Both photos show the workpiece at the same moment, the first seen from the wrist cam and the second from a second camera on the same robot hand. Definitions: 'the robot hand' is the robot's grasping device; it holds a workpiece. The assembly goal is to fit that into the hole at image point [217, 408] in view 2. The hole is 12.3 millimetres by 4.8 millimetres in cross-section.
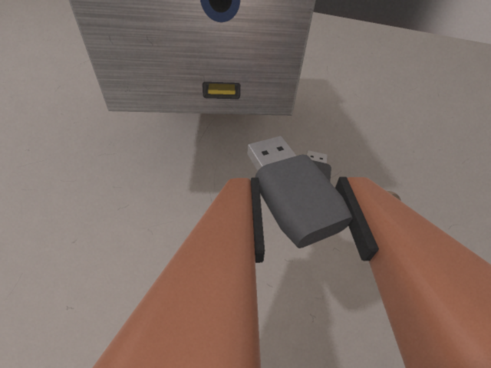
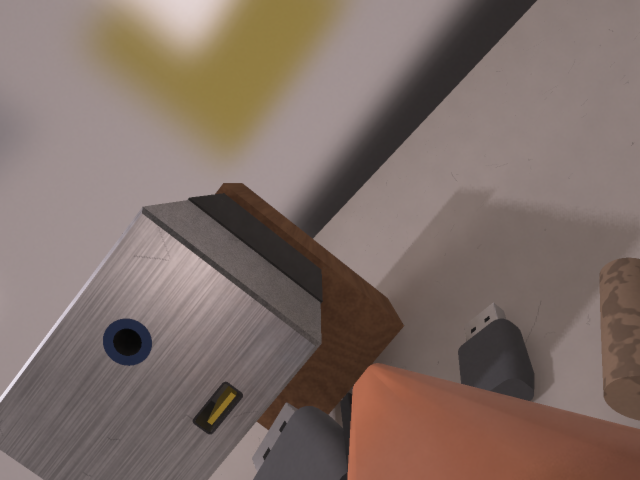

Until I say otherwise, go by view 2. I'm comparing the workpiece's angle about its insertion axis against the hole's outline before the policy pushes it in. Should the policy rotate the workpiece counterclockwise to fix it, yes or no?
No.
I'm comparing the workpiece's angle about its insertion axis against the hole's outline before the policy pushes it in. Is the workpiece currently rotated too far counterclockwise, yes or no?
Yes.
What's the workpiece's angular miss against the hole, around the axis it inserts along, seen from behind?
3 degrees counterclockwise
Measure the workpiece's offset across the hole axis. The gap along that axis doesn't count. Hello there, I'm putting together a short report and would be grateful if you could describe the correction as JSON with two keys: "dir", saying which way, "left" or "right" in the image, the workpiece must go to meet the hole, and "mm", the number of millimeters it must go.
{"dir": "left", "mm": 14.0}
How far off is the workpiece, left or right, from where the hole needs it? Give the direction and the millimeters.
14.0 mm right
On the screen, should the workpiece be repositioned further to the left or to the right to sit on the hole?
It should be repositioned further to the left.
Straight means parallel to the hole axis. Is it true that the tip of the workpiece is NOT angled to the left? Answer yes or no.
no
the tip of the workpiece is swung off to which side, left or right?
left
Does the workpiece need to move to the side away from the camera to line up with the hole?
Yes
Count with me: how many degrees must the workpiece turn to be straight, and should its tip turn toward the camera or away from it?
17 degrees, toward the camera.
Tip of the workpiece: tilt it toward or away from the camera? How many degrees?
Toward, 17°
